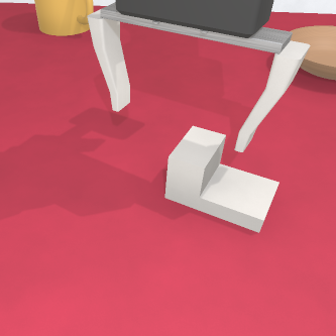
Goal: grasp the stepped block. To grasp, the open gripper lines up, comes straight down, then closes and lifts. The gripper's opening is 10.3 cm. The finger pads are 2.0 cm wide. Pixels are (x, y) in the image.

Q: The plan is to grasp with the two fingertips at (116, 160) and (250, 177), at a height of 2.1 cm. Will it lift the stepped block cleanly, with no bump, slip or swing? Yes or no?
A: Yes
